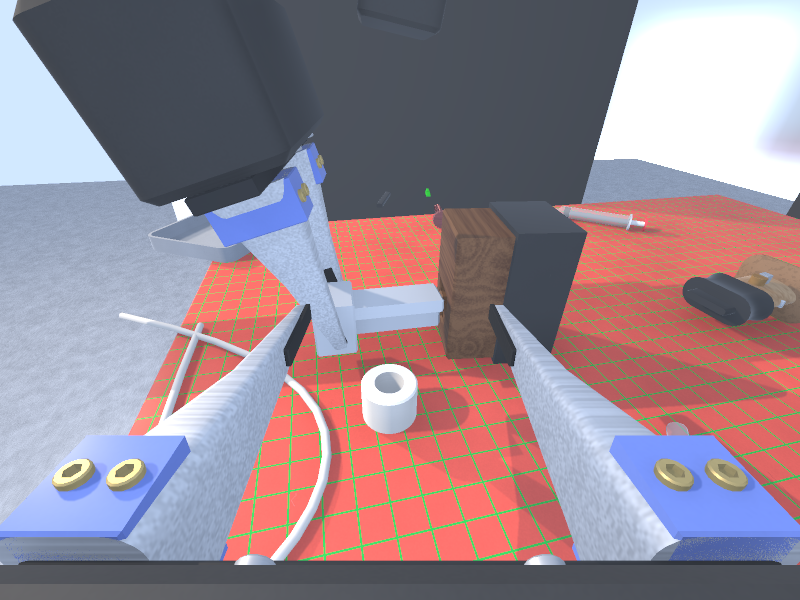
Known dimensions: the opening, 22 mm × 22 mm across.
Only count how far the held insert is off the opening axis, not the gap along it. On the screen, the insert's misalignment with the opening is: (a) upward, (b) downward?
(b) downward

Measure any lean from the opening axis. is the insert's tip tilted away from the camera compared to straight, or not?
yes

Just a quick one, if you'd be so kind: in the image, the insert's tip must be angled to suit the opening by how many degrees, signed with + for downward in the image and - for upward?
+3°

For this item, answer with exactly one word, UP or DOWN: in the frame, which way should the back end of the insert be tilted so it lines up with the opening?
UP
